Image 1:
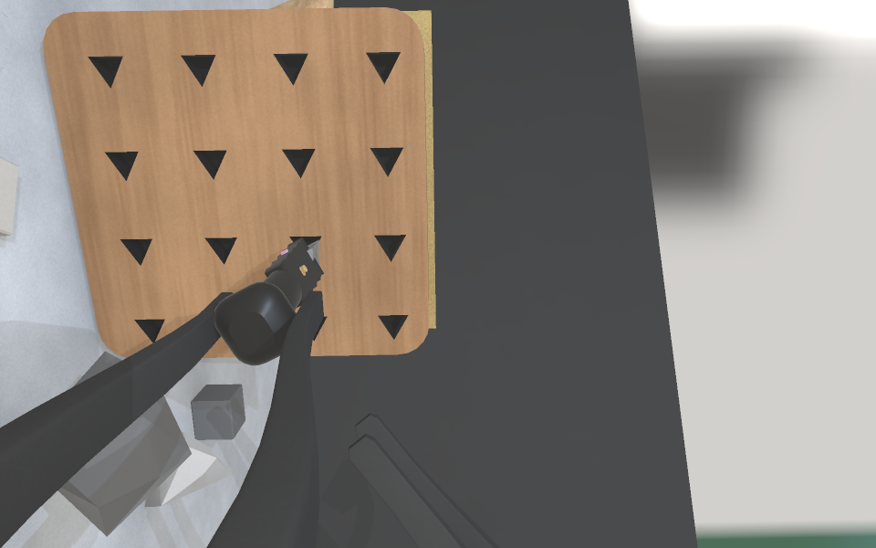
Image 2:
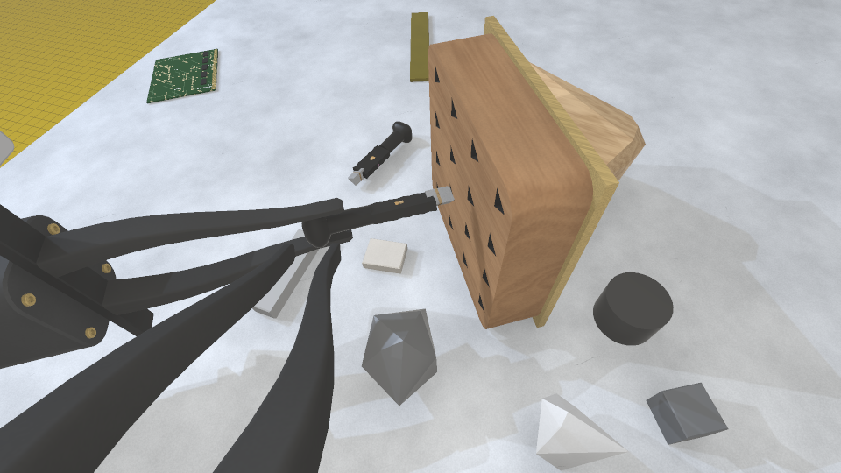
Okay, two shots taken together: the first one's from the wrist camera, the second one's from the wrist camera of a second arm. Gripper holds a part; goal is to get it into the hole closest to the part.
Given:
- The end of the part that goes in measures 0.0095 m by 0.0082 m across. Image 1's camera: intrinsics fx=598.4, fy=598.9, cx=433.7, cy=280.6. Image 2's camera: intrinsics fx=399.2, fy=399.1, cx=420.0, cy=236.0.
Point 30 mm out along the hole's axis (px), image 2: (413, 210)

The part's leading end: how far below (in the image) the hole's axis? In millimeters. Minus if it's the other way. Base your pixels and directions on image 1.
-0.2

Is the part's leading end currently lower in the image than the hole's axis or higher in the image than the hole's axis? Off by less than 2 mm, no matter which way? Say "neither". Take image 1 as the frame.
neither

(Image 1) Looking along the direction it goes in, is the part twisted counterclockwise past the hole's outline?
Yes.

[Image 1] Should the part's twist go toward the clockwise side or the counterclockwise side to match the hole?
clockwise
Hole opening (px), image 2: (470, 197)
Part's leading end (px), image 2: (451, 196)
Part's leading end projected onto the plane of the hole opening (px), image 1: (316, 245)
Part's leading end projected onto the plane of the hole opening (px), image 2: (470, 191)
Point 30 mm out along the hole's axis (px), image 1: (287, 268)
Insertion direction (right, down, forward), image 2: [0.97, -0.23, 0.11]
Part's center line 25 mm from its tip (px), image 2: (403, 207)

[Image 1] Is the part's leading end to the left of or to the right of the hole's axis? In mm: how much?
Right, 3.8 mm

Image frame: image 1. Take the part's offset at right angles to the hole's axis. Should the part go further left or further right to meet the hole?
left
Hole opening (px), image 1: (306, 245)
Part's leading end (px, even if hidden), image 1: (311, 251)
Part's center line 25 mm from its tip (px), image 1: (296, 272)

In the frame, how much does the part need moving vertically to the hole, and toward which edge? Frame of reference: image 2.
2.5 mm, toward the bottom edge

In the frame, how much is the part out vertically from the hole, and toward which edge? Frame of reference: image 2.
2.5 mm, toward the top edge
